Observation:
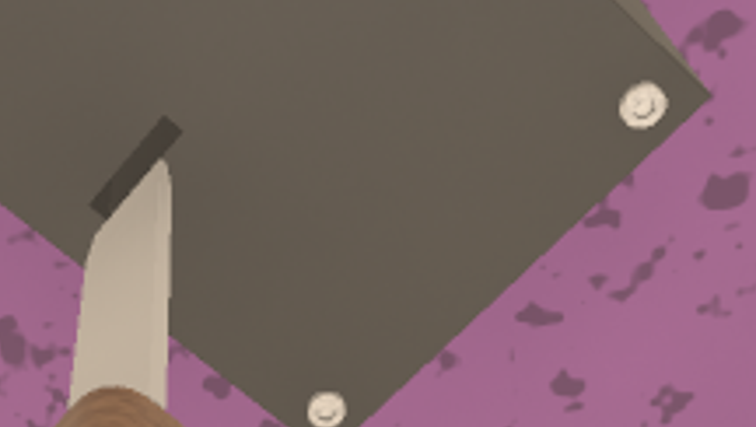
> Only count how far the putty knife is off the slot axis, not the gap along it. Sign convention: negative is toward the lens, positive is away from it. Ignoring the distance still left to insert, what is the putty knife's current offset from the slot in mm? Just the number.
2.4
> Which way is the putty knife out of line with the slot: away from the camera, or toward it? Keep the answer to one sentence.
It is out of line away from the camera.
